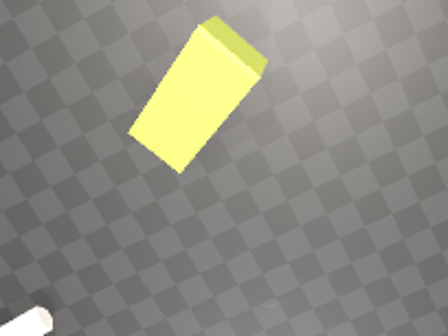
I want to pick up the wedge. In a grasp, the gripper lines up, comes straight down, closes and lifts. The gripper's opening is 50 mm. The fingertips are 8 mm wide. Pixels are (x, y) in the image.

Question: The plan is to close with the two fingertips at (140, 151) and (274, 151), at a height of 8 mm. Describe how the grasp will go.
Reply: It slips out of the fingers as they lift.
